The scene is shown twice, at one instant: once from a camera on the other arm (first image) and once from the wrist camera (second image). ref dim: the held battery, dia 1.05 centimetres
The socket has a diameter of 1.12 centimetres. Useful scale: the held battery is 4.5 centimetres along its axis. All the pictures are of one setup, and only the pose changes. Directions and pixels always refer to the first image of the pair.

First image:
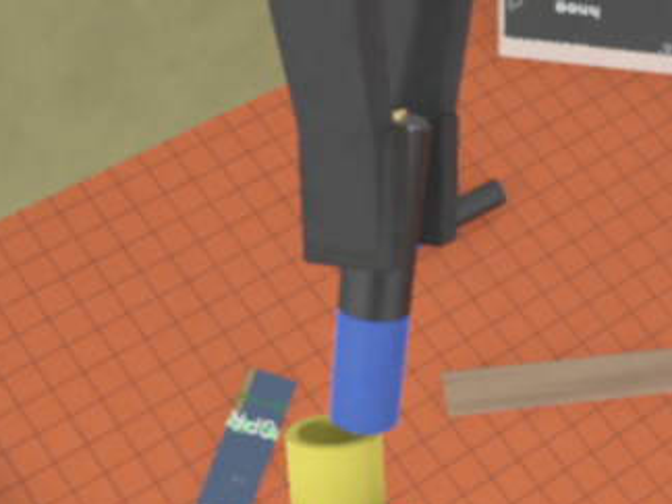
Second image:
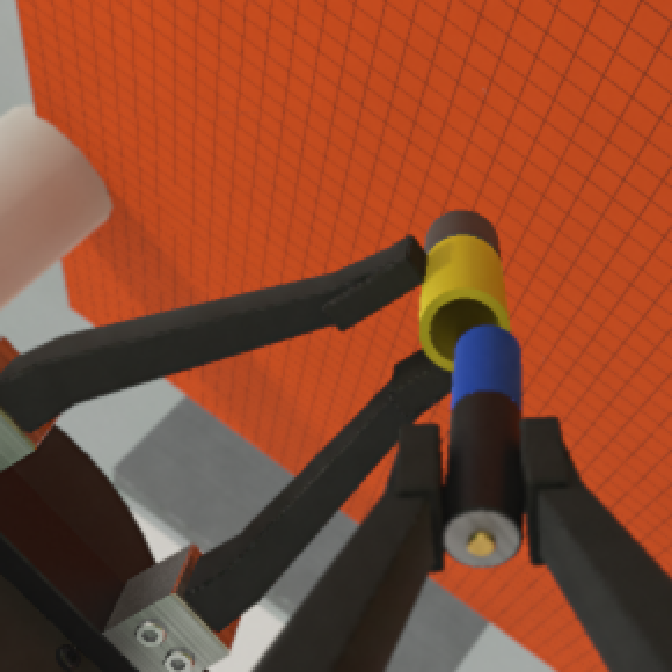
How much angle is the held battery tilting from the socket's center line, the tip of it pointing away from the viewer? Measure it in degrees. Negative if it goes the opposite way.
8
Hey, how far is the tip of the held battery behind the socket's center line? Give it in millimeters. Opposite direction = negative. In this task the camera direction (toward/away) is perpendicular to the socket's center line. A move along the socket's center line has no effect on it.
1.5
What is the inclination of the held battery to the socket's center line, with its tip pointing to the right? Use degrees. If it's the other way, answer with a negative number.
-7
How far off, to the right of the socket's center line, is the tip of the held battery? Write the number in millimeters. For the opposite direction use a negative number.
4.7
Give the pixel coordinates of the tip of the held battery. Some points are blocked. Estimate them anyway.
[363, 419]

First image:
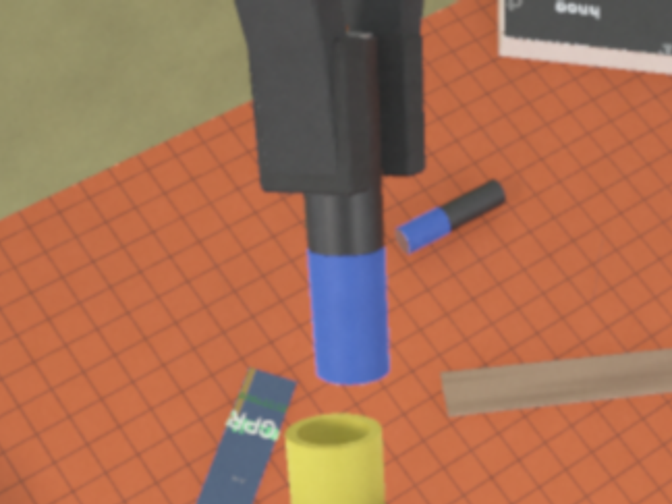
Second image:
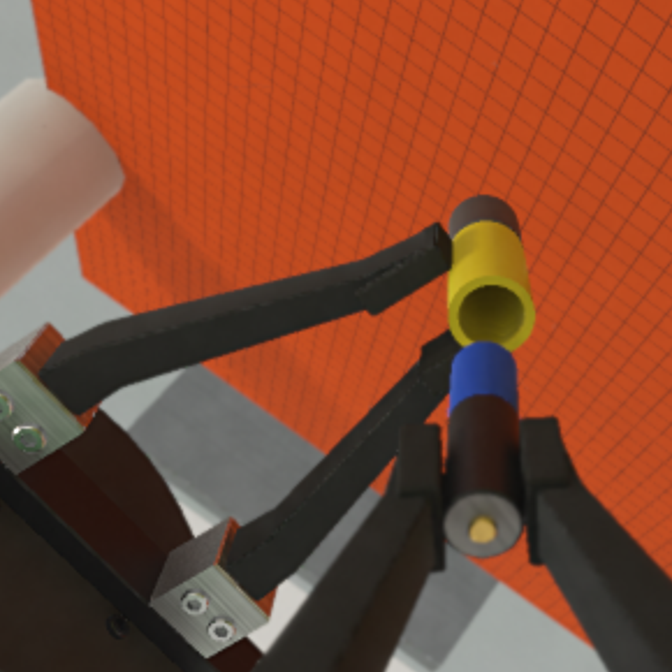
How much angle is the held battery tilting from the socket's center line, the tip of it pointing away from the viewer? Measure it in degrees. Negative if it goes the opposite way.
2
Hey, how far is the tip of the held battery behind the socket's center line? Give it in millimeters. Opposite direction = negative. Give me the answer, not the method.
-4.0
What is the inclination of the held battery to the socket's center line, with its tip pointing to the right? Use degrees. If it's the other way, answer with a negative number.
0
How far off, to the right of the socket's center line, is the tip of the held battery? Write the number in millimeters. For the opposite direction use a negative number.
3.4
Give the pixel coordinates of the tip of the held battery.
[353, 373]
